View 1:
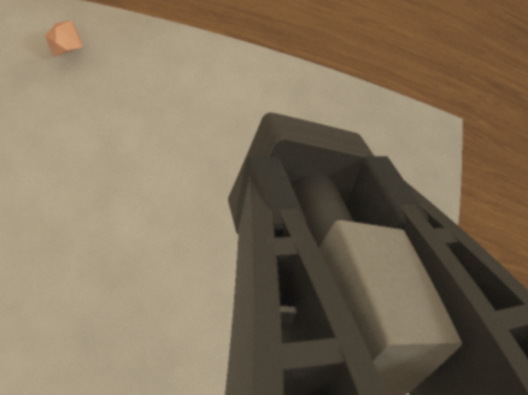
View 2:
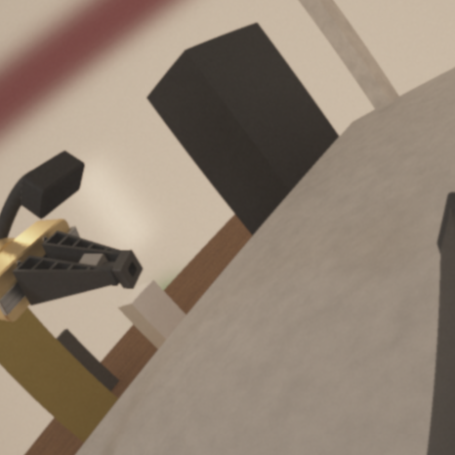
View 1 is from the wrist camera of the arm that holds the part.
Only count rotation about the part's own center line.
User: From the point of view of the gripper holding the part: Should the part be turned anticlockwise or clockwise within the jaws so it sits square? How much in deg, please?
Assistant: Anticlockwise, 12°
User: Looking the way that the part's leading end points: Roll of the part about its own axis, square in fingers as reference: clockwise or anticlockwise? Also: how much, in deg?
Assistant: Clockwise, 12°
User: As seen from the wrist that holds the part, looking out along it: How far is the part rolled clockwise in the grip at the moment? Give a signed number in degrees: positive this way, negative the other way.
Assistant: +12
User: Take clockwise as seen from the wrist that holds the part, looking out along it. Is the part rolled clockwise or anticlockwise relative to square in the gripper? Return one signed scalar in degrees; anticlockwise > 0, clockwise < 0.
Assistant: -12
